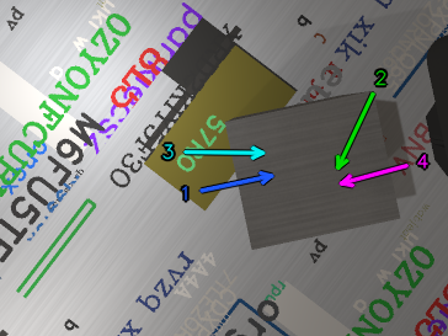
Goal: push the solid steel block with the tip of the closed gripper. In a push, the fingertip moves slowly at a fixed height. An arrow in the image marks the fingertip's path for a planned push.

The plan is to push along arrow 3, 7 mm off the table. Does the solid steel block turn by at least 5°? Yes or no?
No
